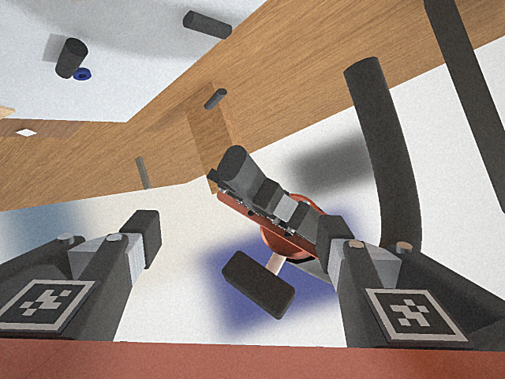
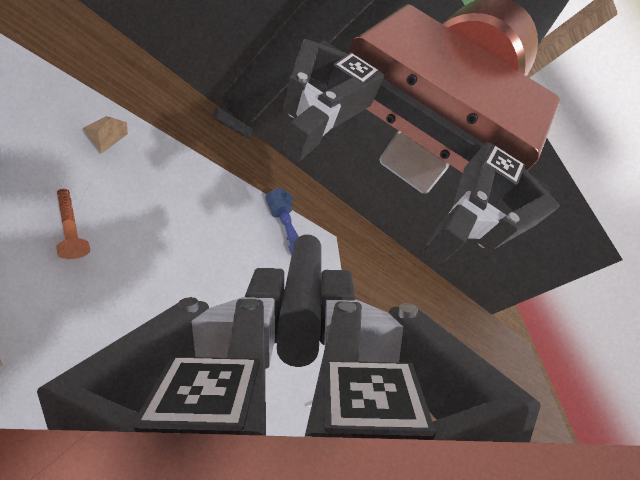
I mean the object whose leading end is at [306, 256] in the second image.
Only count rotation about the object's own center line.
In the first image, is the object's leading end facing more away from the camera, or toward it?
Toward
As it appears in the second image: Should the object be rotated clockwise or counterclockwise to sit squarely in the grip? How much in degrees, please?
Counterclockwise, 3°
